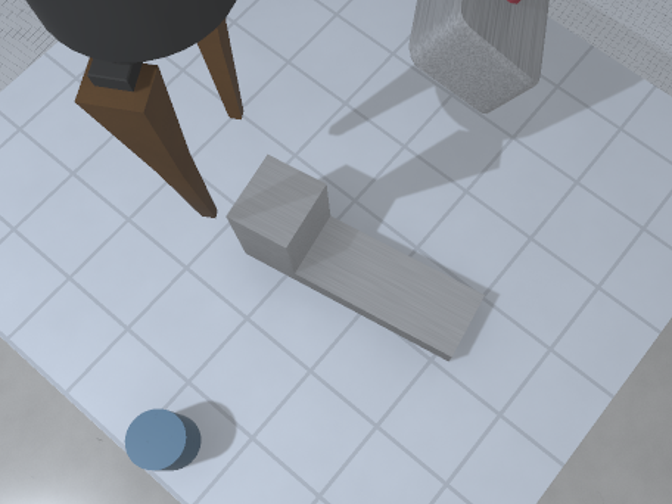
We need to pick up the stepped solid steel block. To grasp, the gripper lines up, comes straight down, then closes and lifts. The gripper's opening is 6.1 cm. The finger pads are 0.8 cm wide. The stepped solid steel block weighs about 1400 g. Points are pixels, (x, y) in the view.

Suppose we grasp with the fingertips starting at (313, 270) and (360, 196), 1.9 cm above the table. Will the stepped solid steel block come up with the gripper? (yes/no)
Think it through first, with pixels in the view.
Way in: clear.
Between the pads: nothing. They close 0.5 cm short of it.
Answer: no
